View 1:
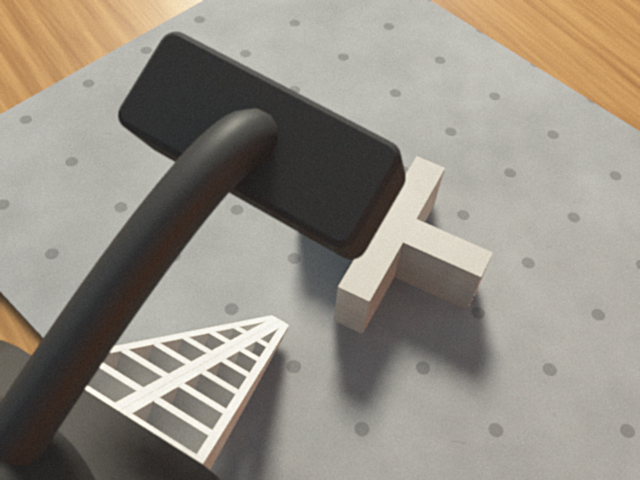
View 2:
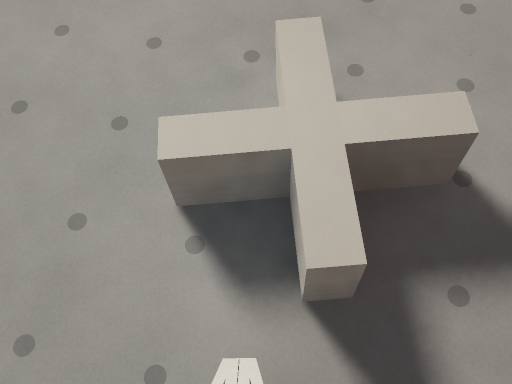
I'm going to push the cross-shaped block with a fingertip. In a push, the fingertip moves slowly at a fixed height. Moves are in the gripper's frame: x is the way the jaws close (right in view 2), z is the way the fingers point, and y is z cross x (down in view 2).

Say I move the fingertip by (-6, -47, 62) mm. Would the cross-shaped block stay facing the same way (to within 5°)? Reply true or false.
false

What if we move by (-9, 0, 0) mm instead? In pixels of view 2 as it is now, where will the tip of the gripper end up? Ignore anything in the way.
(203, 367)

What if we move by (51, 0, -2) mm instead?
(444, 368)

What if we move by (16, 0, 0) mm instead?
(303, 364)
